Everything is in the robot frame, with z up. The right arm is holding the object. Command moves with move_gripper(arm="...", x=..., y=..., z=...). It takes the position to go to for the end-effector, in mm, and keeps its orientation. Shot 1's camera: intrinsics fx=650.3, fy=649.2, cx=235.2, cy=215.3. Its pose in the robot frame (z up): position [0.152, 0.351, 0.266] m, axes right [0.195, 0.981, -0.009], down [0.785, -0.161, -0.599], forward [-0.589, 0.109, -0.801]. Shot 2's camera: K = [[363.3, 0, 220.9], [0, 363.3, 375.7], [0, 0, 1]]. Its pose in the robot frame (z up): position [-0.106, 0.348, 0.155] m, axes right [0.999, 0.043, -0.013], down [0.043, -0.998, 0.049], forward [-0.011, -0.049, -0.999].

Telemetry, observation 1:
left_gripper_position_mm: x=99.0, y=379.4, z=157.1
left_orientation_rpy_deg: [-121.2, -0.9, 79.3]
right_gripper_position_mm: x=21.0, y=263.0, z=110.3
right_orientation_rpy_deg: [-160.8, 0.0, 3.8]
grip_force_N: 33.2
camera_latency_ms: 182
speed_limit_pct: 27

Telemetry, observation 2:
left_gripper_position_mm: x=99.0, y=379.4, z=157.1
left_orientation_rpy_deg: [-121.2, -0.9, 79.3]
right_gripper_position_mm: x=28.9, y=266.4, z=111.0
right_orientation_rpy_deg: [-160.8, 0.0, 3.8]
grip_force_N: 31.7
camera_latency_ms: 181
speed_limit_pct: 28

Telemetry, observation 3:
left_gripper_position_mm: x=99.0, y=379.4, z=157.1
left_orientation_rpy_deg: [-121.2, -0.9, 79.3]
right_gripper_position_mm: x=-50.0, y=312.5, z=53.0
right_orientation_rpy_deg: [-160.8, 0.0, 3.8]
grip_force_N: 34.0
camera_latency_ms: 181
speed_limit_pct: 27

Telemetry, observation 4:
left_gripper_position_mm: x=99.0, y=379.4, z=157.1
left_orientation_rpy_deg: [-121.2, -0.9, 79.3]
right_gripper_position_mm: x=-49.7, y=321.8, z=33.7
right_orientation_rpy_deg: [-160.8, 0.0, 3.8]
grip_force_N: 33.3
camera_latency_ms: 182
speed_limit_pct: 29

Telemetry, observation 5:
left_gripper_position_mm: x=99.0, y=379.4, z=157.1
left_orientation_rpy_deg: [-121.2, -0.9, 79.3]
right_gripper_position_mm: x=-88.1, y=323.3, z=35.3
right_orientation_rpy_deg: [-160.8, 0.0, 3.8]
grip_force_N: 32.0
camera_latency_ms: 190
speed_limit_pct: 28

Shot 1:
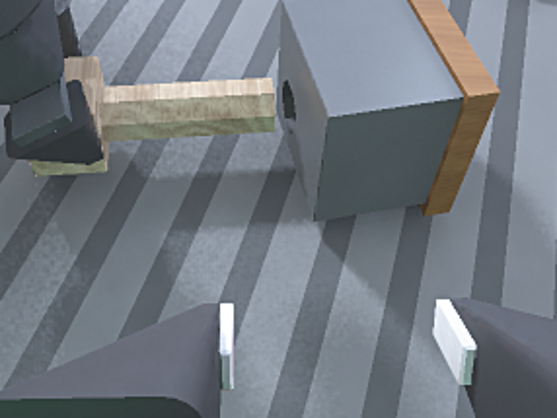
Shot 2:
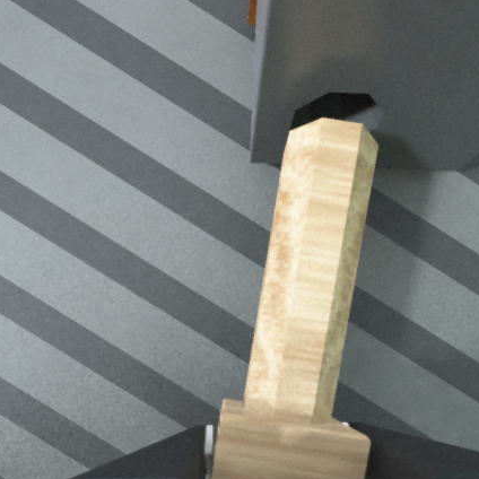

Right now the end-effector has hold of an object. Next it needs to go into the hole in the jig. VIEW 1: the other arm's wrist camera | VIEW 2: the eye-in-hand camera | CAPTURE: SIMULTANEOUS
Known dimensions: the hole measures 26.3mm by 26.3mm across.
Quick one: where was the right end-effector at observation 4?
x=-49.7, y=321.8, z=33.7
